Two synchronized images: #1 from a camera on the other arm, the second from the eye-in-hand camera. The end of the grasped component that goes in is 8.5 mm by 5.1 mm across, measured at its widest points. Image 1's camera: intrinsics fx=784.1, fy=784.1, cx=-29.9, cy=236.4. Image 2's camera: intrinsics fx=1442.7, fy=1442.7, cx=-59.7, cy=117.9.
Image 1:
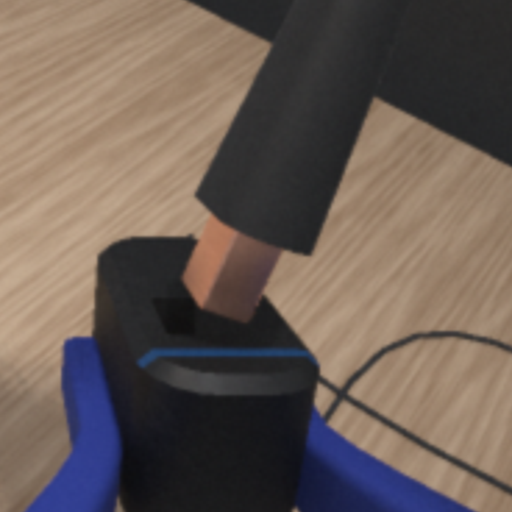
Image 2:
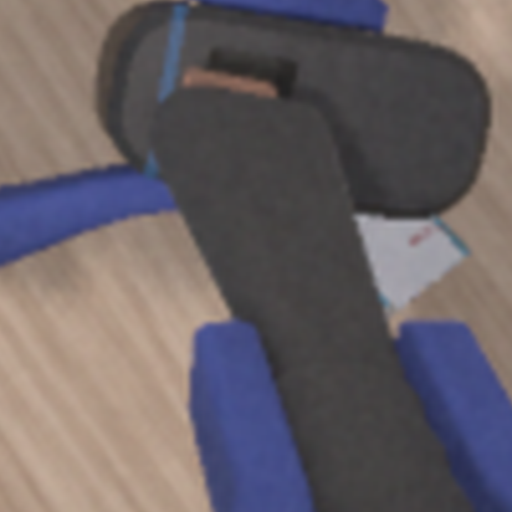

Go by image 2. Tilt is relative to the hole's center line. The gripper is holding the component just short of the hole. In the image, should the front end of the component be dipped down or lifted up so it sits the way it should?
down

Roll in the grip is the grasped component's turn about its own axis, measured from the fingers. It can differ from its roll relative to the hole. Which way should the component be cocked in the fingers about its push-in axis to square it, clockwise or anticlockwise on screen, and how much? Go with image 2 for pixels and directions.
anticlockwise, 12°

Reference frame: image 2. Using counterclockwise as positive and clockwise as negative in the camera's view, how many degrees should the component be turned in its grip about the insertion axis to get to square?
+12°

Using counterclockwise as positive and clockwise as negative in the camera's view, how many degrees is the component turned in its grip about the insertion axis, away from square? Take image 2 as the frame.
-12°

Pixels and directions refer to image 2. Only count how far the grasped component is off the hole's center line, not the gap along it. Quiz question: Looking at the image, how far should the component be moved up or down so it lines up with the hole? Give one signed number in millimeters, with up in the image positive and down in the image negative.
+1 mm

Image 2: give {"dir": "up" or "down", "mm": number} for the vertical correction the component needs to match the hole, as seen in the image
{"dir": "up", "mm": 1}

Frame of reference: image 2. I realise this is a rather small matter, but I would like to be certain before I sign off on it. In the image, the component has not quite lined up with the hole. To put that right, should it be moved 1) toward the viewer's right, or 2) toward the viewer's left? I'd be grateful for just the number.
1

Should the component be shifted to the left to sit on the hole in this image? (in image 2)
No

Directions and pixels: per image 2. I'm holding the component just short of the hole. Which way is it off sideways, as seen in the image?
Left.
